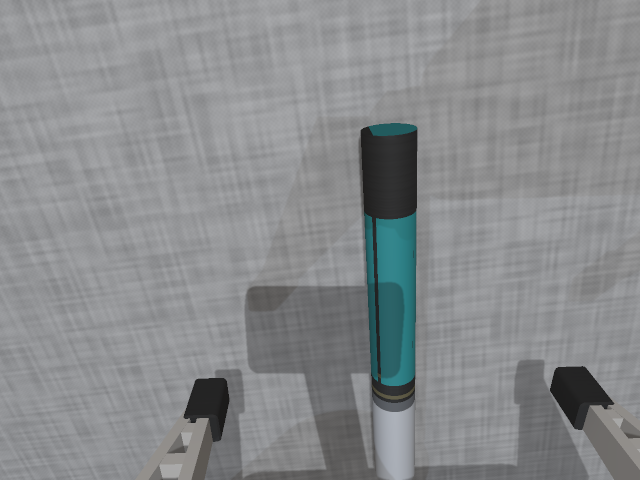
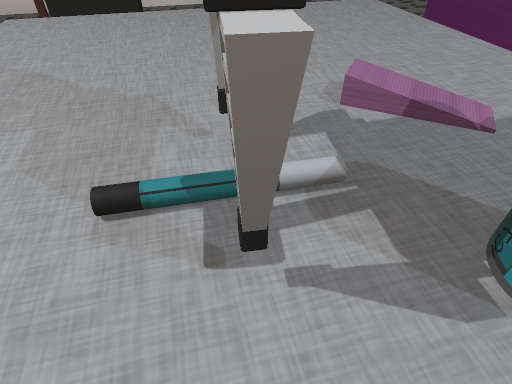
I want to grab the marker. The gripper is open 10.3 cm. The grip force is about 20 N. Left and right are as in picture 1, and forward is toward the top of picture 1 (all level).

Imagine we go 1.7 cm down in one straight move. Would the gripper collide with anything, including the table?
No
